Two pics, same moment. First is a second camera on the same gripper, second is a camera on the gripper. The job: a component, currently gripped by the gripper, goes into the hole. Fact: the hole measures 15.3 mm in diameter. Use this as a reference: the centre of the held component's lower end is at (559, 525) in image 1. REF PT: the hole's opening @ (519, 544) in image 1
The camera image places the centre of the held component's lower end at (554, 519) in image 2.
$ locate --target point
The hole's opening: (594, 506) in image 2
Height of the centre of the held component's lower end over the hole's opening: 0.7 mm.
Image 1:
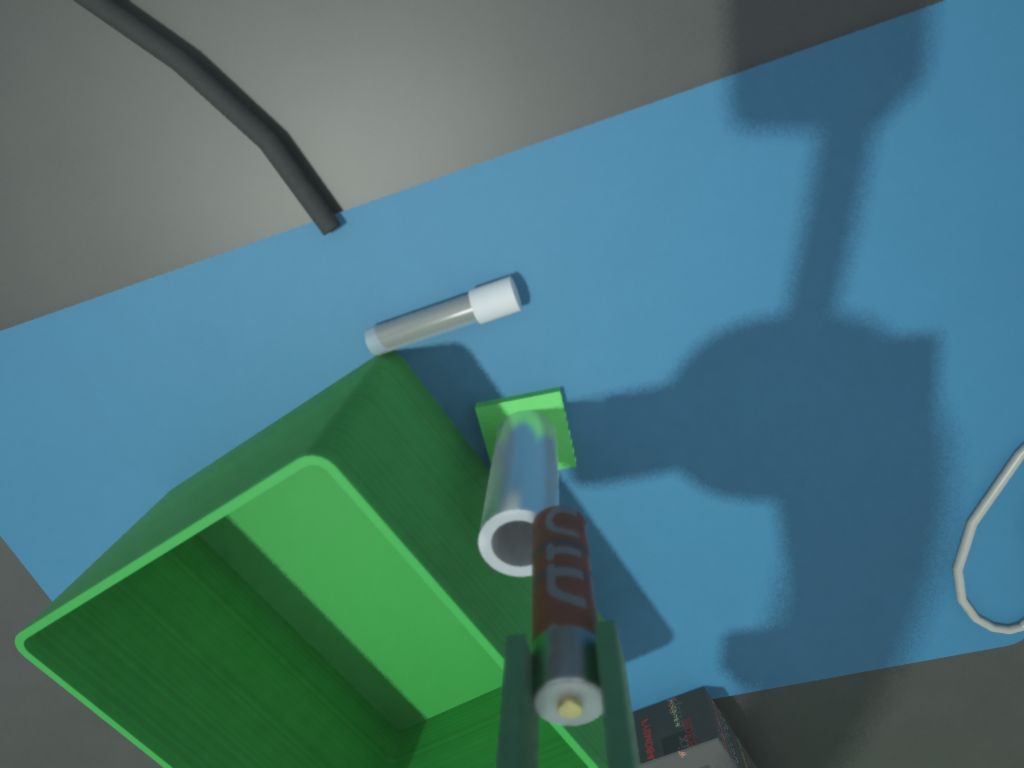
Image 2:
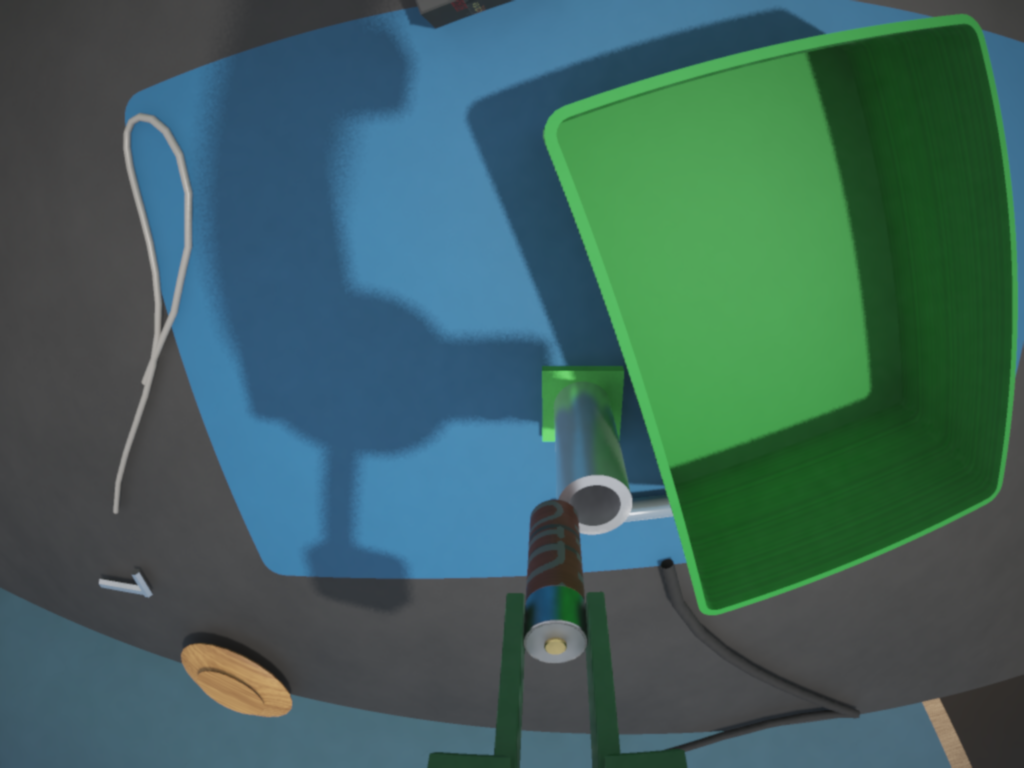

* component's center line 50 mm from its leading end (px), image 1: (569, 704)
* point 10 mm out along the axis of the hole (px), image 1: (517, 568)
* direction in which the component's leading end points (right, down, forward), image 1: [0.02, -0.48, 0.88]
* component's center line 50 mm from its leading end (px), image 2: (555, 643)
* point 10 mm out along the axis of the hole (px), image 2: (597, 528)
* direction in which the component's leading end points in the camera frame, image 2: [0.06, -0.35, 0.94]
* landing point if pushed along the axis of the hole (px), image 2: (554, 517)
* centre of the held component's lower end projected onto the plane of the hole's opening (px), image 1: (558, 524)
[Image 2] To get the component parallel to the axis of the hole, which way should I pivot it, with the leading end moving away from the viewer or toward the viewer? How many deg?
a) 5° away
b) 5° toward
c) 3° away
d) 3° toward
b
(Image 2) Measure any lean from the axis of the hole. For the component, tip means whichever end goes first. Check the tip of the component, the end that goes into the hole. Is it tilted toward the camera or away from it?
Away from it
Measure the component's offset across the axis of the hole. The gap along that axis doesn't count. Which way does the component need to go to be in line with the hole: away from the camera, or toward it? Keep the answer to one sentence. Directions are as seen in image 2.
It needs to go toward the camera.
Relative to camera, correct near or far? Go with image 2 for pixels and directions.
Near
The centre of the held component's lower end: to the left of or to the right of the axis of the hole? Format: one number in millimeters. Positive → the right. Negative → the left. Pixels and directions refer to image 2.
-12.1
